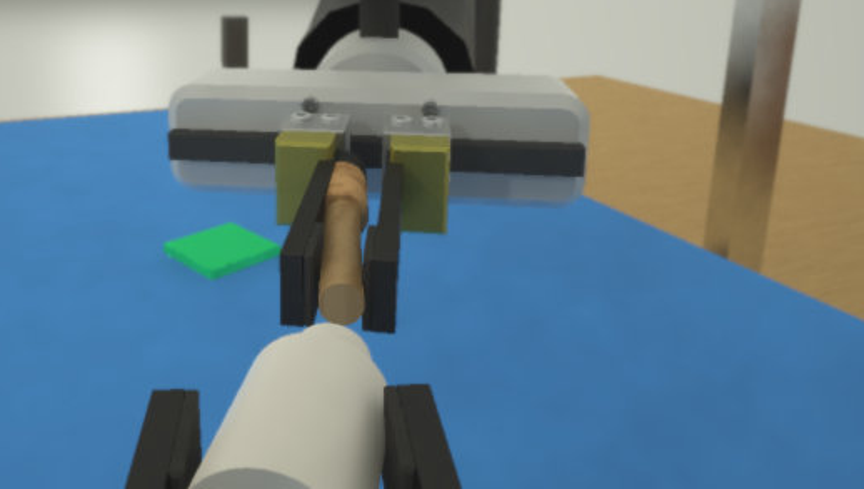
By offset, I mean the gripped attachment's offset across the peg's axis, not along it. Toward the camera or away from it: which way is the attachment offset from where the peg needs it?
Away
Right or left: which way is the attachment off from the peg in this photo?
It's off to the left.
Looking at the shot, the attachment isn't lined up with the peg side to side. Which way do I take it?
Right
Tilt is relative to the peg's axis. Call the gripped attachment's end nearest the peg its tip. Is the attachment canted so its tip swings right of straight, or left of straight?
Right
